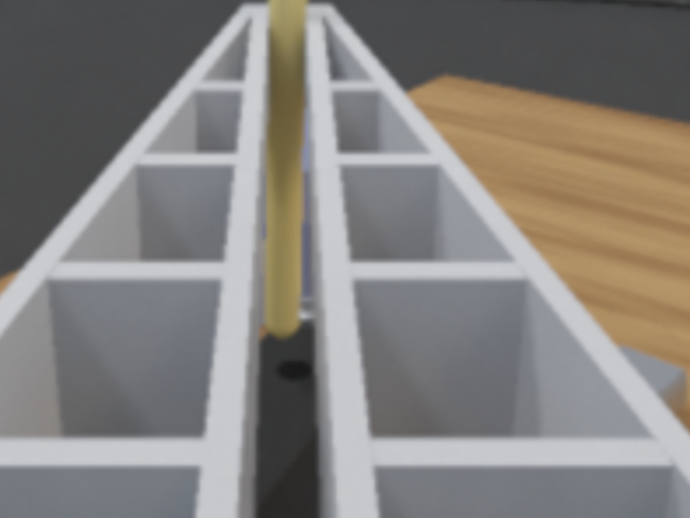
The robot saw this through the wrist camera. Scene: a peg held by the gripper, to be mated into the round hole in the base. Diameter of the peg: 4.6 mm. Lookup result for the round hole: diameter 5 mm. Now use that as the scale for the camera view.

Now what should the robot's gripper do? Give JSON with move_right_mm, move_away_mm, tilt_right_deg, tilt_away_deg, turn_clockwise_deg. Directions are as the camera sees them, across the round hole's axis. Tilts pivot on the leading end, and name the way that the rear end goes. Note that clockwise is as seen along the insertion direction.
{"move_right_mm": 1.6, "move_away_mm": 1.9, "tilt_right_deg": -2, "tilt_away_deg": 0, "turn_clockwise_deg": 0}
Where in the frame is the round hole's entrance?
[294, 370]
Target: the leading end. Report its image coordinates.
[281, 334]
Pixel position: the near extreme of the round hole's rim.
[294, 380]
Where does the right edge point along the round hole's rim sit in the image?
[312, 369]
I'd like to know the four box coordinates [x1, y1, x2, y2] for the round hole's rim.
[275, 359, 312, 380]
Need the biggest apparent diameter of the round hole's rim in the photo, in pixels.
37 px
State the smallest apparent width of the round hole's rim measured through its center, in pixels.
21 px
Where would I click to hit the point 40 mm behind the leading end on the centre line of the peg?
[287, 37]
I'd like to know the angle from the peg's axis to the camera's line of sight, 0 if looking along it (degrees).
59.6 deg
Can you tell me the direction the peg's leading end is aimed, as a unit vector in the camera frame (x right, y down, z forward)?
[-0.02, 0.97, 0.23]
